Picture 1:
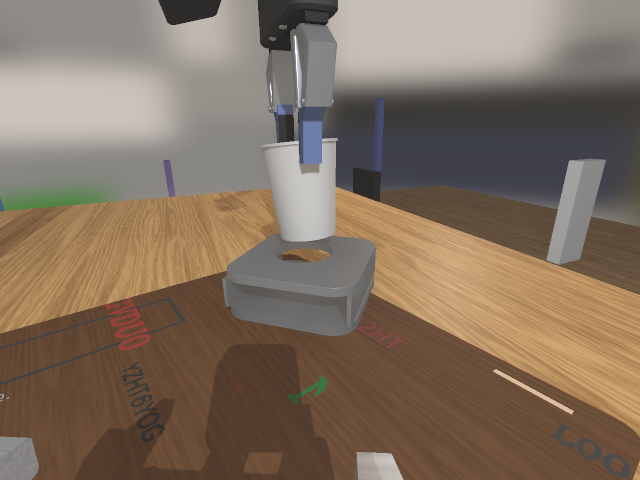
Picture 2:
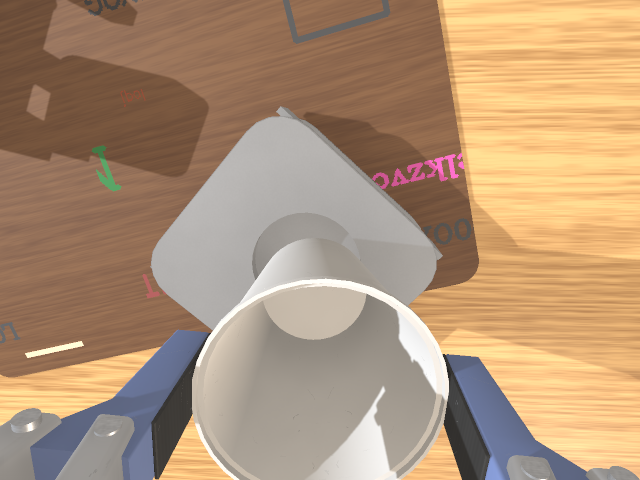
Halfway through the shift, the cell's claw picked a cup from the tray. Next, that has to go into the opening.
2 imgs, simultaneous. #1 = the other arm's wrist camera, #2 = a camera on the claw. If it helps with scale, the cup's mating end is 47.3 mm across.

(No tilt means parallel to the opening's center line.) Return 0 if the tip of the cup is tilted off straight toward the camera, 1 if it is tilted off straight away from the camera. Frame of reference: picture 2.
1
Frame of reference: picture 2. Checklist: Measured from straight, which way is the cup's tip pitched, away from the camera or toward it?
The tip is pitched 4° away from the camera.
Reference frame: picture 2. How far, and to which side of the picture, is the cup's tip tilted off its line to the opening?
5° to the left
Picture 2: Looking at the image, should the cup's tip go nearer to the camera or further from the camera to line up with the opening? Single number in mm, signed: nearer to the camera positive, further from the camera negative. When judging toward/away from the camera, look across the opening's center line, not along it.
+5.3
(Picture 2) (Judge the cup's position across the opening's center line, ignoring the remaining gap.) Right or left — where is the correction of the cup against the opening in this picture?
Left
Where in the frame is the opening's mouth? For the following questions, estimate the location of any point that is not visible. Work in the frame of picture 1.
(303, 251)
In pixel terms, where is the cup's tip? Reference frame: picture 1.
(308, 233)
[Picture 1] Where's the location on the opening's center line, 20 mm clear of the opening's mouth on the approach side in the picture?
(303, 229)
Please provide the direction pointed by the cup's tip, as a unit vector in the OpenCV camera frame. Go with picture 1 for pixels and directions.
[0.09, 0.96, 0.26]
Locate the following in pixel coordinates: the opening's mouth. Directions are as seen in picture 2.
(306, 266)
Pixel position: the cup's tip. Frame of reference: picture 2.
(314, 290)
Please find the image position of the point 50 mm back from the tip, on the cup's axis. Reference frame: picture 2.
(318, 347)
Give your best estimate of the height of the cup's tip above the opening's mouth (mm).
13.6 mm
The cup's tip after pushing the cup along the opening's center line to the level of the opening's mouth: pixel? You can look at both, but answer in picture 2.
(316, 279)
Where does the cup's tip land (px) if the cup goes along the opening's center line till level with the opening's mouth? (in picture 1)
(308, 248)
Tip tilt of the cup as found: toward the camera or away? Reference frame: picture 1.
As found, the tip is tilted 4° toward the camera.
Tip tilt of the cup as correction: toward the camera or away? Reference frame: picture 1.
As correction, the tip should be tilted 4° away from the camera.
